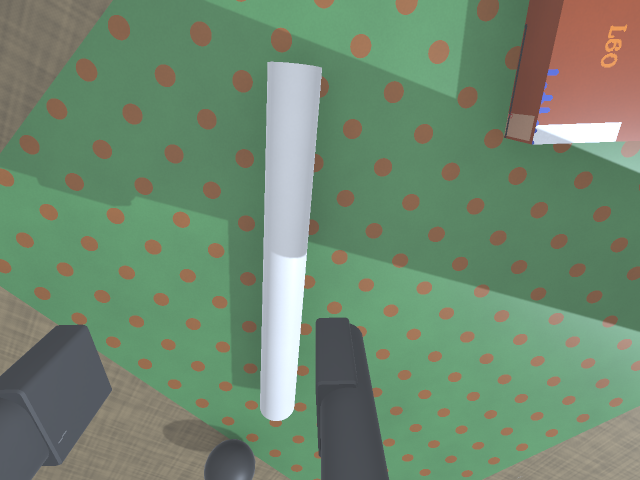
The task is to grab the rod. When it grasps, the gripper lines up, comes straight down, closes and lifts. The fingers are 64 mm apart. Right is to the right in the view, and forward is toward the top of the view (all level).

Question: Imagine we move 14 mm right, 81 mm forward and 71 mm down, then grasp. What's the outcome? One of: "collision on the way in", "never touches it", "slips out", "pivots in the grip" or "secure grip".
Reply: secure grip

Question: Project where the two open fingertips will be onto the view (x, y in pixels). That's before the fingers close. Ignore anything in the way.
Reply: (189, 67) and (353, 62)
